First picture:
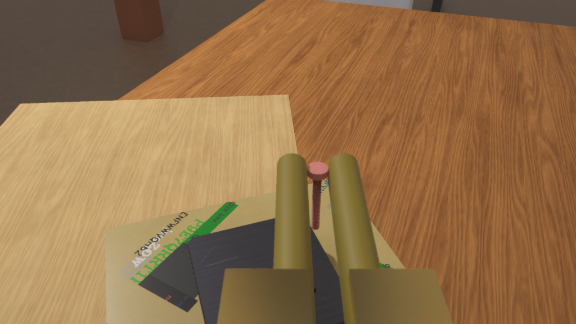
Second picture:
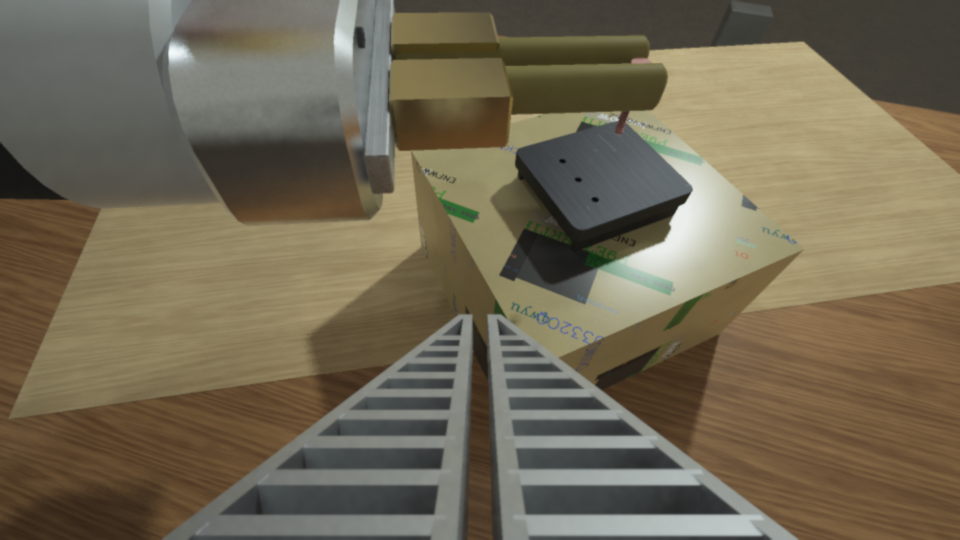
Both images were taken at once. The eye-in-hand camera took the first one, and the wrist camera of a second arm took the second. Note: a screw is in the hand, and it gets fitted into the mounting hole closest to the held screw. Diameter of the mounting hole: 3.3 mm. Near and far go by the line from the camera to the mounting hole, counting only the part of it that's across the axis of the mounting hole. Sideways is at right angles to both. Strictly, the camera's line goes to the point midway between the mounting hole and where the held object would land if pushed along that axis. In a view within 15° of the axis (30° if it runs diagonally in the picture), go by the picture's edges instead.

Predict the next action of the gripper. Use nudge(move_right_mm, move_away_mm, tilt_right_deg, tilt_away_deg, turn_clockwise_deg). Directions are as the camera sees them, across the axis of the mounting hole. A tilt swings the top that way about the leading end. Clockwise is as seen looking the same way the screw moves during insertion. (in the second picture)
nudge(0.0, 0.0, 0, 0, 0)
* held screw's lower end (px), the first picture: (315, 227)
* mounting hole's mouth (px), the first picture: (312, 290)
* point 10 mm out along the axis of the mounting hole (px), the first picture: (313, 273)
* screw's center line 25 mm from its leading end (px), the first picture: (317, 171)
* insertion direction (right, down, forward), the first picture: [0.00, 0.82, 0.58]
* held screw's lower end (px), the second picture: (618, 132)
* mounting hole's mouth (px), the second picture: (595, 199)
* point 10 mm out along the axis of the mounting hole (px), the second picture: (601, 182)
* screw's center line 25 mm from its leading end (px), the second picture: (641, 67)
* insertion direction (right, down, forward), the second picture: [-0.04, 0.59, 0.81]
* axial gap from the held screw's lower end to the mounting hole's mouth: 34.7 mm
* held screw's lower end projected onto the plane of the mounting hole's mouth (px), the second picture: (595, 199)
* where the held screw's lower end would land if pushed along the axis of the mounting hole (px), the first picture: (312, 290)
